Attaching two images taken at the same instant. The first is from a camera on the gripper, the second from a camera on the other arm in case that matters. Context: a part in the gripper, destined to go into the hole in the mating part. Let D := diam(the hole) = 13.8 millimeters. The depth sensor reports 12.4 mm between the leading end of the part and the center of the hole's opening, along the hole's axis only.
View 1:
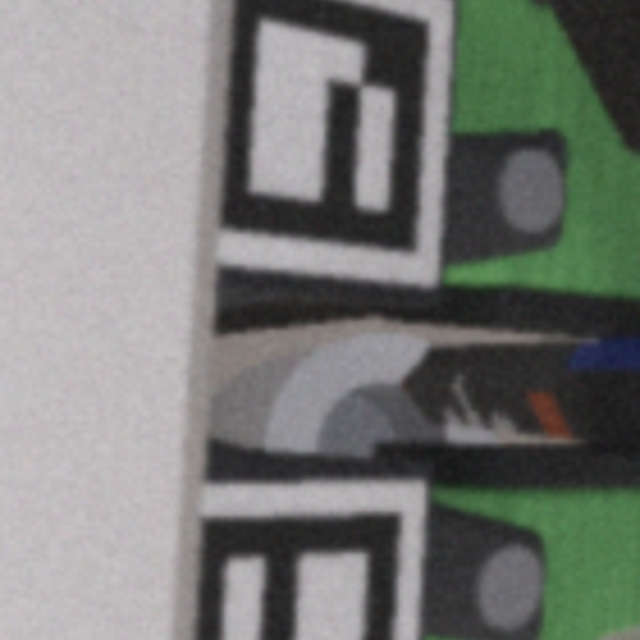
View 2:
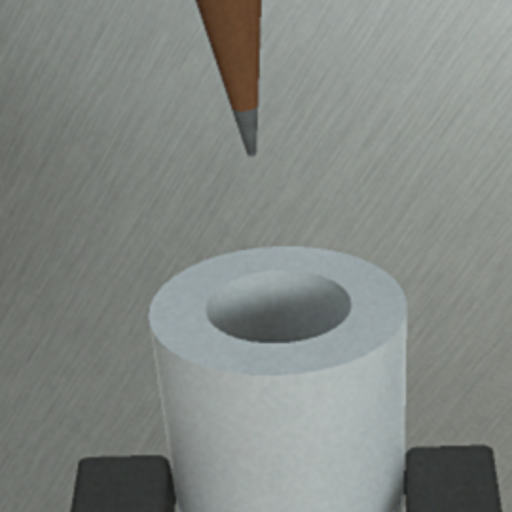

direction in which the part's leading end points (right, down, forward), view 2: [0.05, 0.73, 0.68]
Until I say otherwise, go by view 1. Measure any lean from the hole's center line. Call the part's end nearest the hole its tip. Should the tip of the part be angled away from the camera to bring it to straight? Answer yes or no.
no
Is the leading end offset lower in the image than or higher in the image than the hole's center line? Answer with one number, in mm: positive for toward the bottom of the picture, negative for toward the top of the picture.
-6
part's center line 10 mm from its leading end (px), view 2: (236, 46)
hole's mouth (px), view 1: (384, 445)
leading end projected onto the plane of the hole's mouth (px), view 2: (261, 275)
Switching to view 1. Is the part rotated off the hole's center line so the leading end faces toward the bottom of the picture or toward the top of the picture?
up
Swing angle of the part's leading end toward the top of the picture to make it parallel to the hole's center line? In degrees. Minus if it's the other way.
-3
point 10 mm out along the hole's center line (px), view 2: (272, 206)
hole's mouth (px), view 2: (278, 305)
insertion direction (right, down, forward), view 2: [-0.01, 0.78, 0.62]
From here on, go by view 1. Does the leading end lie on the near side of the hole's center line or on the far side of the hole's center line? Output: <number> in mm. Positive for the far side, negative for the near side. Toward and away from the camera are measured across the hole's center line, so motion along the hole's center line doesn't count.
-1
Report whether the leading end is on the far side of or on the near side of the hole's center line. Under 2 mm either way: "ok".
ok
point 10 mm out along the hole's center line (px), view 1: (411, 443)
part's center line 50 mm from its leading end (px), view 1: (547, 389)
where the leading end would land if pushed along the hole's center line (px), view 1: (370, 389)
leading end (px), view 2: (251, 154)
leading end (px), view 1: (404, 382)
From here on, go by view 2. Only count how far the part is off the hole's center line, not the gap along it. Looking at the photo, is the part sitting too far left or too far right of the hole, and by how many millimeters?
Too far left, 1 mm
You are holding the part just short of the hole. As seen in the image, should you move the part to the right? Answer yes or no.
Yes
